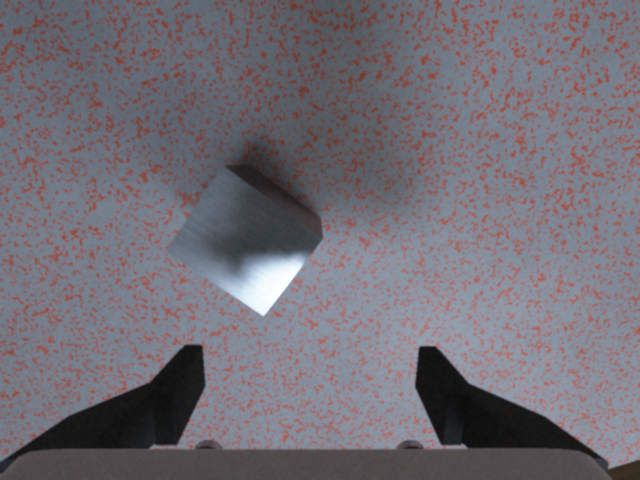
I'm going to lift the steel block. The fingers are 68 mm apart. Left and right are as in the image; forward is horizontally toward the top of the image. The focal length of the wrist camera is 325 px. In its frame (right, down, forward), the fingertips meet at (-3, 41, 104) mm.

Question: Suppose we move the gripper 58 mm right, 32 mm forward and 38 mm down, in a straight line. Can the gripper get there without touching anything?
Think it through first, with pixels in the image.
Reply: Path of the gripper's tip: (311, 366) to (450, 240)
Height above the table: 104 mm to 66 mm
Nothing is in the way.
Answer: Yes
